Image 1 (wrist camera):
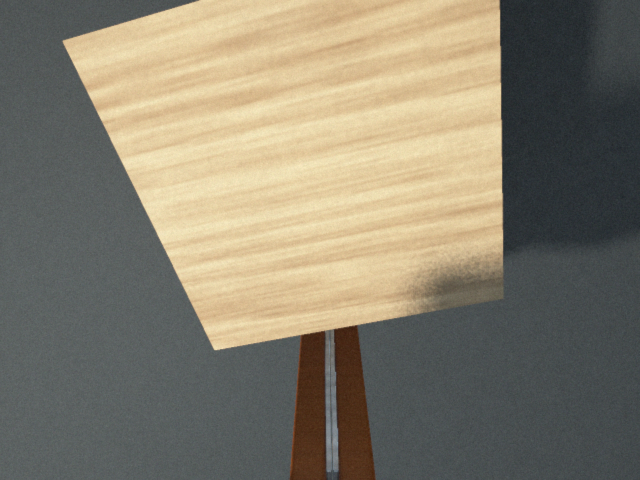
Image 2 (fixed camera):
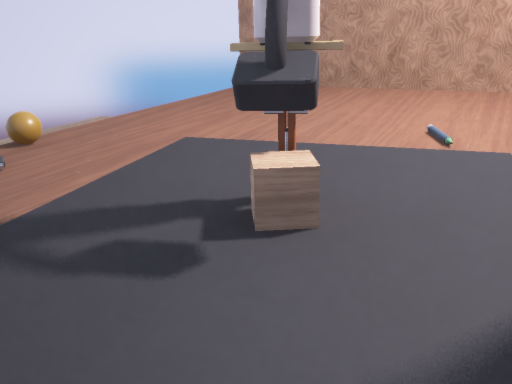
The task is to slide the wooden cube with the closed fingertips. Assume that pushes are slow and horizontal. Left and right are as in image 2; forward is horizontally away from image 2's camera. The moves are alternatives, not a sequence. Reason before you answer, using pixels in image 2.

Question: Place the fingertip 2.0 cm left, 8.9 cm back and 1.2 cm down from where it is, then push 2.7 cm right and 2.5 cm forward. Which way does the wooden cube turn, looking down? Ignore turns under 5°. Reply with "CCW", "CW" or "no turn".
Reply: Center of mass: (283, 188)
Path: (265, 228) to (302, 214)
Looking along the push, its line passes 2.0 cm right of the center of mass.
Pushing on the right turns it counterclockwise.
Answer: CCW

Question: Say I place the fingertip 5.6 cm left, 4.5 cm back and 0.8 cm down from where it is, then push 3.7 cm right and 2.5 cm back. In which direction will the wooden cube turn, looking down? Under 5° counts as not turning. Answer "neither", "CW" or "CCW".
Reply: Center of mass: (283, 188)
Path: (217, 201) to (266, 212)
Looking along the push, its line passes 2.5 cm right of the center of mass.
Pushing on the right turns it counterclockwise.
Answer: CCW

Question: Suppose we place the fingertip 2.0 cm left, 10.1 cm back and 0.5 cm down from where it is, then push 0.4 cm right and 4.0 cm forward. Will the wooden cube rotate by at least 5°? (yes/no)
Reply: Center of mass: (283, 188)
Path: (266, 225) to (270, 204)
Looking along the push, its line passes 0.9 cm left of the center of mass.
Pushing on the left turns it clockwise.
Answer: yes
